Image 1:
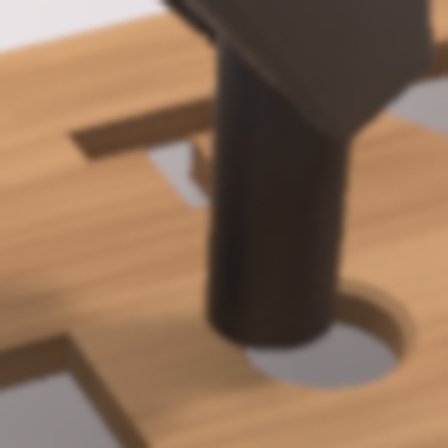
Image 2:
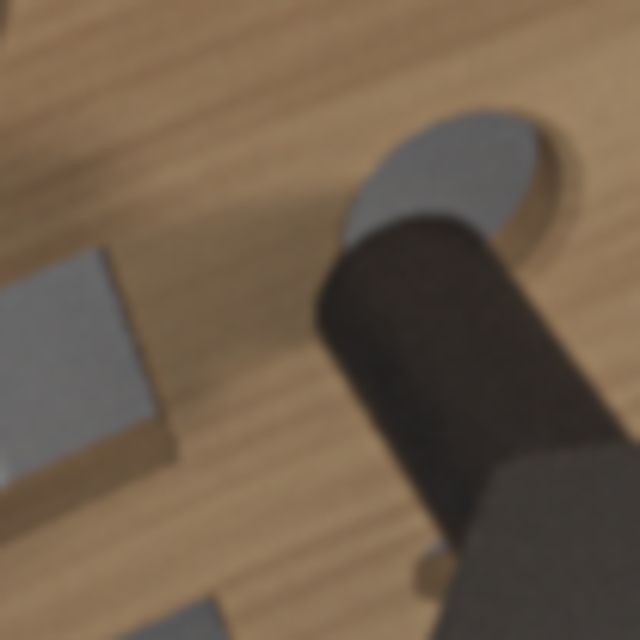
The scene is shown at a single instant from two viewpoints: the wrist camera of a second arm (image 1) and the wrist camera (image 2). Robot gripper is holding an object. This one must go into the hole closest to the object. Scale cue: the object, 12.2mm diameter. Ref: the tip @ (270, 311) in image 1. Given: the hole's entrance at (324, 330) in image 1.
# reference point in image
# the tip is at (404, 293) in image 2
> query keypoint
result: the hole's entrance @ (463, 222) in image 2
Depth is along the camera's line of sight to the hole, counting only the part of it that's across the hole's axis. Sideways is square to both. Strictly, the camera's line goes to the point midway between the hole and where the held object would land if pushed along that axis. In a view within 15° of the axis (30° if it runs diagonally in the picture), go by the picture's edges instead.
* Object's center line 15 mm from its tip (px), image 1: (279, 176)
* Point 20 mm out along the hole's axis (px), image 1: (341, 151)
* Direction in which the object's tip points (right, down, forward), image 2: [-0.47, -0.71, 0.53]
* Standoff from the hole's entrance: 4.1 mm
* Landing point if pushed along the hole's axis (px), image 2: (378, 256)
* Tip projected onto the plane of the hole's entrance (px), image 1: (267, 346)
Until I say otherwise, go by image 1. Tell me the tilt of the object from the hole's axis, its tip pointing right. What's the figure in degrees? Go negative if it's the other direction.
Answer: 0
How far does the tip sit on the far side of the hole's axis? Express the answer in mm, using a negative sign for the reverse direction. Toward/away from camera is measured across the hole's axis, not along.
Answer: -3.0
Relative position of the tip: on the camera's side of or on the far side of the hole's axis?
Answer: Camera's side
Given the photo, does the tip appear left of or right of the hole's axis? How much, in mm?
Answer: 5.1 mm left
